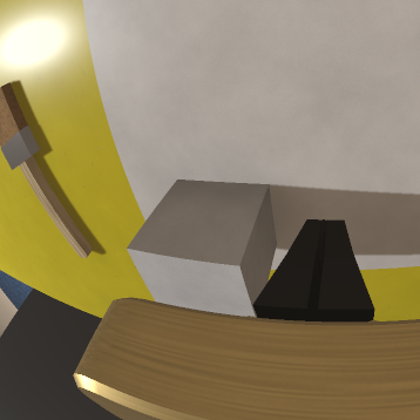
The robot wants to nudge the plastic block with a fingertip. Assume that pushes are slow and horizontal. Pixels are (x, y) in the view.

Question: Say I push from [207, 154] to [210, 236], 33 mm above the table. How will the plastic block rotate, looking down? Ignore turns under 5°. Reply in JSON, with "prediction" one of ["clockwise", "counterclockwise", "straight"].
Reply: {"prediction": "straight"}
